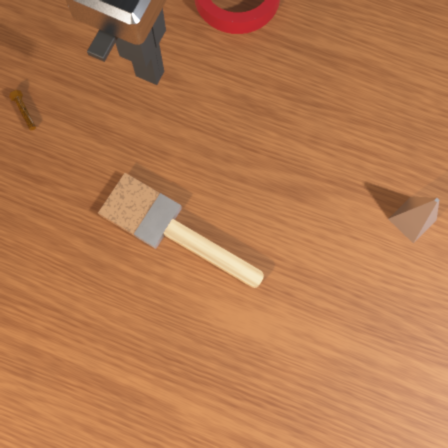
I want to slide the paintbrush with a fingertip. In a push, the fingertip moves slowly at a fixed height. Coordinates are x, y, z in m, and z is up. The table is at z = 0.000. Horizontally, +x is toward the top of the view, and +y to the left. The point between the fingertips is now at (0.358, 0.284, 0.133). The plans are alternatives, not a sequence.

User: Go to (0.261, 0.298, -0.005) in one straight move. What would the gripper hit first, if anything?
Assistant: The paintbrush

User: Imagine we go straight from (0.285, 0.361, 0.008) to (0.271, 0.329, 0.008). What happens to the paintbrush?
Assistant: It slides along with almost no turn.

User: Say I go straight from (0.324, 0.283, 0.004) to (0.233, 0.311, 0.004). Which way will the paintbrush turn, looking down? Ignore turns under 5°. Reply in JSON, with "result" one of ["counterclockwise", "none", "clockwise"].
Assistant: {"result": "counterclockwise"}

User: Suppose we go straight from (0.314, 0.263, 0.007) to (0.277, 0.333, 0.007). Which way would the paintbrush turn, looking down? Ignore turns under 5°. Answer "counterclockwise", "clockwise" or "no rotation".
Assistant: counterclockwise

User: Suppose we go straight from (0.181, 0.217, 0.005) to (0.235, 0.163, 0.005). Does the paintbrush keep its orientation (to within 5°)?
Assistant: No

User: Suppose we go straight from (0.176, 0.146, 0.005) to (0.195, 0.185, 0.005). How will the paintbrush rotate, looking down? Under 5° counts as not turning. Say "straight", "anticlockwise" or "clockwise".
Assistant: straight

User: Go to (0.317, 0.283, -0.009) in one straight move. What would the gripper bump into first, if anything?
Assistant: The table

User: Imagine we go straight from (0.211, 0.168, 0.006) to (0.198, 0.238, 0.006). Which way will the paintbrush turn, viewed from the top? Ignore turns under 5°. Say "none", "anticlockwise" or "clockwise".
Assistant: clockwise

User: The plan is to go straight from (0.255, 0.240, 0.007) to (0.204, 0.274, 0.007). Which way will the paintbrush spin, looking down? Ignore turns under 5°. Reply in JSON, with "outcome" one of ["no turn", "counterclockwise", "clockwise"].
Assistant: {"outcome": "clockwise"}

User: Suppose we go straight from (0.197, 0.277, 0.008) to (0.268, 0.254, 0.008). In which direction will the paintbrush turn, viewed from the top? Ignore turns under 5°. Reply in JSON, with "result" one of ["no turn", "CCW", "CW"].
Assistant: {"result": "CCW"}
